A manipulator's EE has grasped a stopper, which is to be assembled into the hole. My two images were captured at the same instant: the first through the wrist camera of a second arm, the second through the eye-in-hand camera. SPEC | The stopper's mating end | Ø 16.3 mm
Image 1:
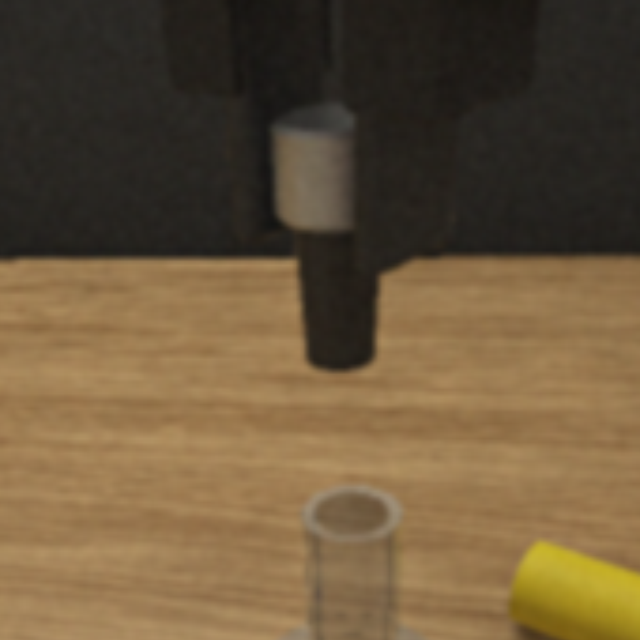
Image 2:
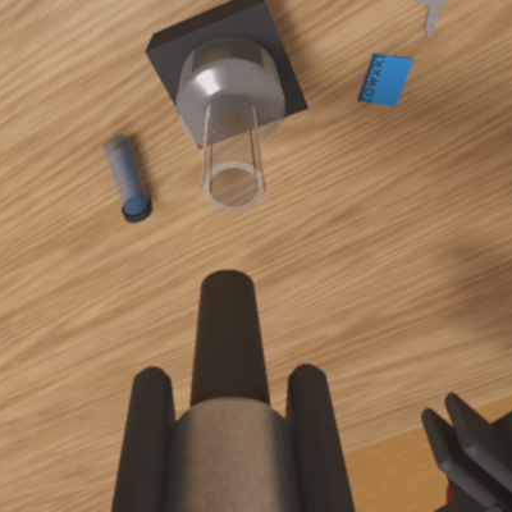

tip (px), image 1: (340, 356)
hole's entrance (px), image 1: (351, 512)
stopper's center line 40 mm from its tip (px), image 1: (337, 152)
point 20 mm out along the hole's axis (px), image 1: (350, 435)
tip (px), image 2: (227, 288)
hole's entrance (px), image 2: (233, 187)
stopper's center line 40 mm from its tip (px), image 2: (232, 506)
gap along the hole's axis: 37.5 mm
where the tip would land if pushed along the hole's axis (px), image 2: (226, 187)
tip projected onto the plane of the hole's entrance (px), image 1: (343, 508)
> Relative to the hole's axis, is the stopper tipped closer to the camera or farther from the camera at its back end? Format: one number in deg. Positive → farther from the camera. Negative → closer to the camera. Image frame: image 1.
0
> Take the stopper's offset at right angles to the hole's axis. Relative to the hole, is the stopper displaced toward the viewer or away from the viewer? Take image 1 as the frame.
Away from the viewer
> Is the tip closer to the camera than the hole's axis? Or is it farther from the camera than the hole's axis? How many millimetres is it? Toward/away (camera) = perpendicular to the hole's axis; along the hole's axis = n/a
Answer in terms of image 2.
closer, 0.1 mm
